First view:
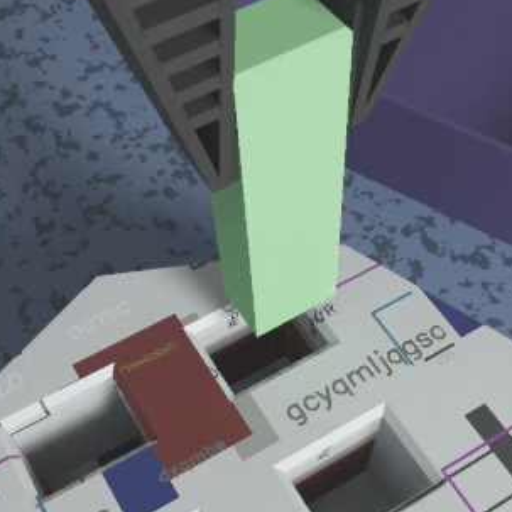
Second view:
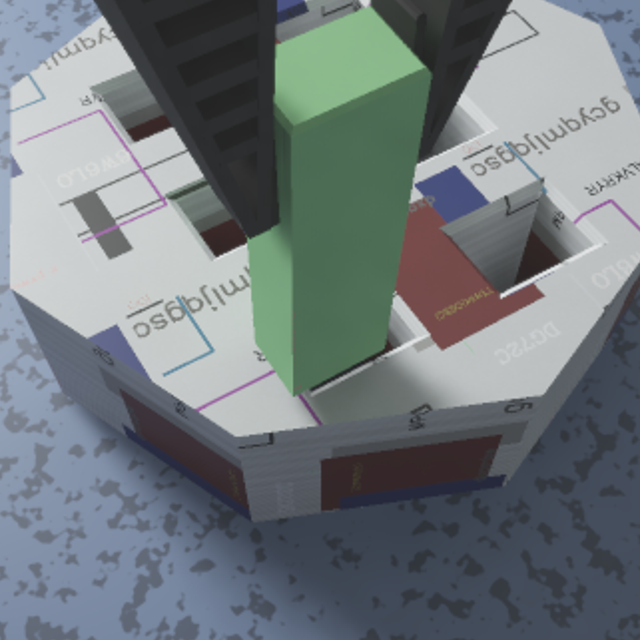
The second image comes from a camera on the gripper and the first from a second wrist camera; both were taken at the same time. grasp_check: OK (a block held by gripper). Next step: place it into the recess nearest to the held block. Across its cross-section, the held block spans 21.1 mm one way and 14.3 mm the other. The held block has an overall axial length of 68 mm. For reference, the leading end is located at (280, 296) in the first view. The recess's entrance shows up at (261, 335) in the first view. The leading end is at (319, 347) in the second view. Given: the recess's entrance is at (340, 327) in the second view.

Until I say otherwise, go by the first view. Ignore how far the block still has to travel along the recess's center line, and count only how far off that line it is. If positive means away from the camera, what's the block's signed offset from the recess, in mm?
+7.9 mm

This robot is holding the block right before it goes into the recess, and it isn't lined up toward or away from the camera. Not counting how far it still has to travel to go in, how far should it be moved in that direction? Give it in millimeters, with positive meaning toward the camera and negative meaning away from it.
+7.9 mm

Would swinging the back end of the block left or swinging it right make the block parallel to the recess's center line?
right

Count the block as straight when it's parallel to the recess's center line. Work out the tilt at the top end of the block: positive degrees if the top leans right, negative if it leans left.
-2°

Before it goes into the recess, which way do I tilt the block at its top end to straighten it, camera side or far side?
Camera side

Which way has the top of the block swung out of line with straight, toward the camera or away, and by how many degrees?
Away from the camera, 3°
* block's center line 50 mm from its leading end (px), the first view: (272, 120)
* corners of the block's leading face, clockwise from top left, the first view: (229, 296), (300, 259), (330, 296), (258, 335)
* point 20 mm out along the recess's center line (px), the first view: (259, 284)
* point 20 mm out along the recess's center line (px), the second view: (342, 262)
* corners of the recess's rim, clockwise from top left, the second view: (264, 321), (368, 270), (418, 332), (311, 387)
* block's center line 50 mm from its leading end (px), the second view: (328, 163)
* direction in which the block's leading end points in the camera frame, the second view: [-0.03, 0.40, 0.91]
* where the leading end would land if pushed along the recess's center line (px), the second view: (319, 359)
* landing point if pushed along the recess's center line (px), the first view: (280, 306)

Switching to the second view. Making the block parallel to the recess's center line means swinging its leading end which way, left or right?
right

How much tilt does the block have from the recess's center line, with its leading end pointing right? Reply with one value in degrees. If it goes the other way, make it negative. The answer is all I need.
-2
